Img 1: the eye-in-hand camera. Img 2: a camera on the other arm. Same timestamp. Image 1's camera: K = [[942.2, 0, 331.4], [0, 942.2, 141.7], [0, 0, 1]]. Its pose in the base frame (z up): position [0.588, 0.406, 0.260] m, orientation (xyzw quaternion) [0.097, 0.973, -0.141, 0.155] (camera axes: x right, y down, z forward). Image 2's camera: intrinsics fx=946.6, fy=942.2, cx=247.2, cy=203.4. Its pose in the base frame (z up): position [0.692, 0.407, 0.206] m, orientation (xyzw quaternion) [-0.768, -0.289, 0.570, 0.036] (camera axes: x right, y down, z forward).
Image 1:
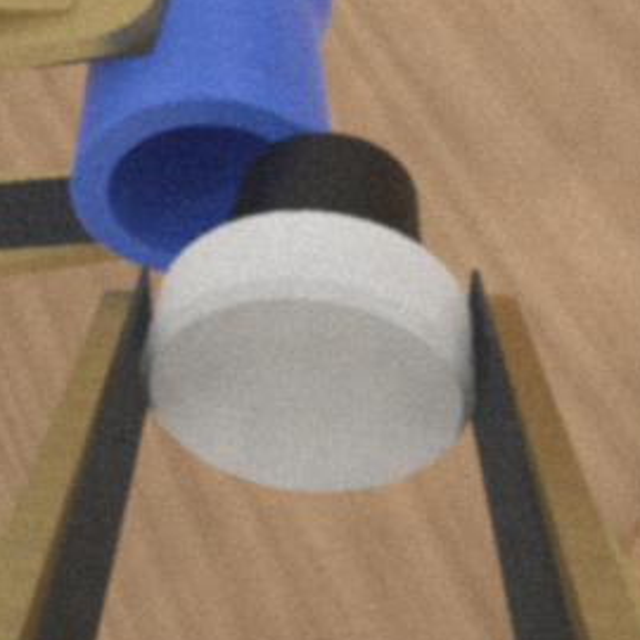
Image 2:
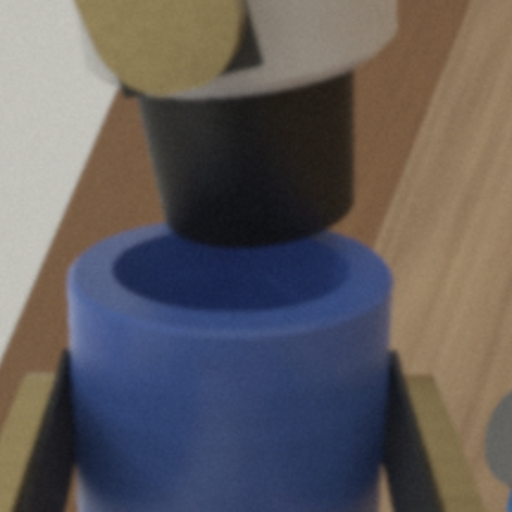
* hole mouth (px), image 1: [206, 196]
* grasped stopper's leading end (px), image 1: [328, 202]
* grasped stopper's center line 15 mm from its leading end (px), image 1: [314, 321]
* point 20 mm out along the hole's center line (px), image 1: [205, 374]
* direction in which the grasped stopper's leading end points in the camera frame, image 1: [0.07, -0.62, 0.78]
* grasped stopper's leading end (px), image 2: [259, 203]
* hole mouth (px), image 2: [231, 265]
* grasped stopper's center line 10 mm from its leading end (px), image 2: [247, 100]
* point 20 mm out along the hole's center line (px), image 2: [233, 12]
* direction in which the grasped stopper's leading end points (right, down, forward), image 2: [0.11, 0.90, 0.42]
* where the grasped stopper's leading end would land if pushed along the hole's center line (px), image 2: [258, 221]
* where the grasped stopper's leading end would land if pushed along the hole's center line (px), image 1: [326, 189]

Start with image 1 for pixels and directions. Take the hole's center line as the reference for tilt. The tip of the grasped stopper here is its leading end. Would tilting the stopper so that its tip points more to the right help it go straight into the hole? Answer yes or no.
no

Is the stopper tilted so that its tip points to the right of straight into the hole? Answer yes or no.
yes

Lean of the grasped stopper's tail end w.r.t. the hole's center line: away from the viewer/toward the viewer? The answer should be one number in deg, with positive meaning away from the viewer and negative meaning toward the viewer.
-5

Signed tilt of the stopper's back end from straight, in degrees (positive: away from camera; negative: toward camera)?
-5°

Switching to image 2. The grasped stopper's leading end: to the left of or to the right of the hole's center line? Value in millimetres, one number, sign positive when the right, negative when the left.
+2.3

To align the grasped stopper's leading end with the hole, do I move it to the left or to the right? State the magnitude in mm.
2.3 mm left

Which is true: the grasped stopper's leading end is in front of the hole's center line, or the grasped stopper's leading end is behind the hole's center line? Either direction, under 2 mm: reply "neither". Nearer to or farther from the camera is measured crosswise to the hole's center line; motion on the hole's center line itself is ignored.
behind
